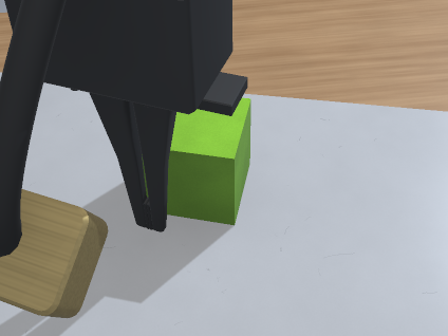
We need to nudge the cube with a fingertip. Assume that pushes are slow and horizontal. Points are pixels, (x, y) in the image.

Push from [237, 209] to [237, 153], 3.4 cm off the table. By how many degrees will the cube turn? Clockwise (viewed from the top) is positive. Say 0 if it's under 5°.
-24
